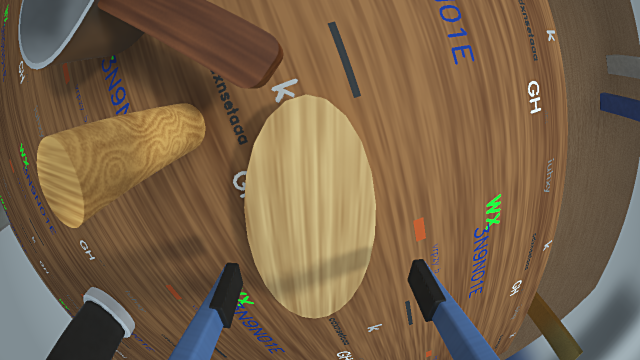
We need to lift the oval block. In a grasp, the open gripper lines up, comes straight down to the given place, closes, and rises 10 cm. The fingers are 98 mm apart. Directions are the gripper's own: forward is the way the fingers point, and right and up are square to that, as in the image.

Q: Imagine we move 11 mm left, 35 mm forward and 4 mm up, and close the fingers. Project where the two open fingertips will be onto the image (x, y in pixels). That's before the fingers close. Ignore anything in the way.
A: (237, 234) and (379, 233)

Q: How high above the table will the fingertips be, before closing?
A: 12 mm

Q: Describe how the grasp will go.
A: It's held firmly, and lifts cleanly.

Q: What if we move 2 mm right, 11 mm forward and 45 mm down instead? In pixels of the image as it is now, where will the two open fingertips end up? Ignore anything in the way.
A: (259, 308) and (394, 304)

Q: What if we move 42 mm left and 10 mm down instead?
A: (183, 278) and (338, 287)

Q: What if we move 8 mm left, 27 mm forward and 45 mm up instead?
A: (228, 183) and (394, 183)

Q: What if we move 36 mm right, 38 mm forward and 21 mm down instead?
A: (305, 261) and (429, 254)

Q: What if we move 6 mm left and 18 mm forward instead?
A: (238, 254) and (392, 252)

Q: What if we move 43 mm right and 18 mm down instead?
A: (315, 296) and (458, 281)
